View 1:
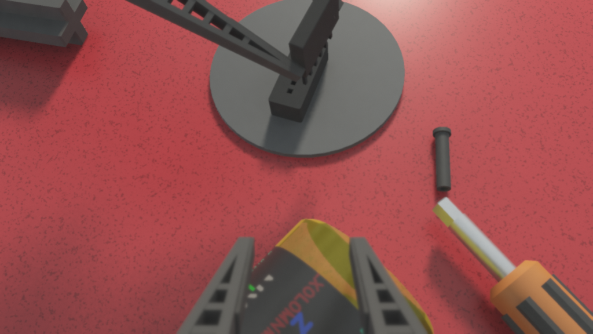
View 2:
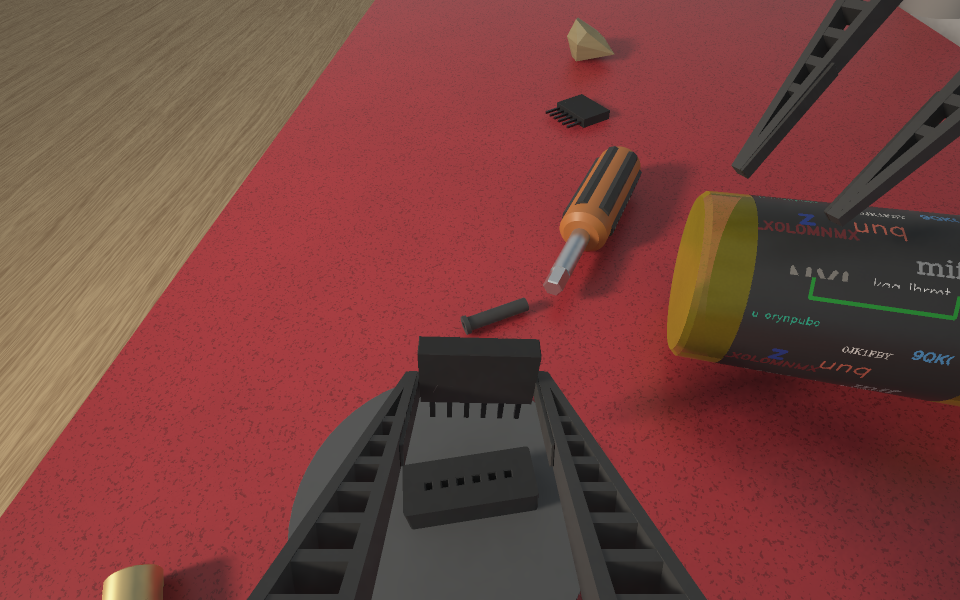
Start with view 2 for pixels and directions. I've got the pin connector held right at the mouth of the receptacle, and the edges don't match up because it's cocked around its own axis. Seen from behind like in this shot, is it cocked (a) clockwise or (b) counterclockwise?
a
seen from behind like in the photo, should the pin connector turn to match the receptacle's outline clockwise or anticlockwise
anticlockwise
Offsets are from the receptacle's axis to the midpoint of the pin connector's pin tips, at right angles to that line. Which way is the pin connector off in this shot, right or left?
It's off to the right.
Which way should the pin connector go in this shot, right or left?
It should go left.
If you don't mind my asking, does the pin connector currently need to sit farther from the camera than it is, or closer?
closer
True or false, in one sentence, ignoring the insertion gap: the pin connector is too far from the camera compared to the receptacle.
True, it is too far from the camera.
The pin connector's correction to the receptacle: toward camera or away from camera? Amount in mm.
Toward camera, 12 mm.
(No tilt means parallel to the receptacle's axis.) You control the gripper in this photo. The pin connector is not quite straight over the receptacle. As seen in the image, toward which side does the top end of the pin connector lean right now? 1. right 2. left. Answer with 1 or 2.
1
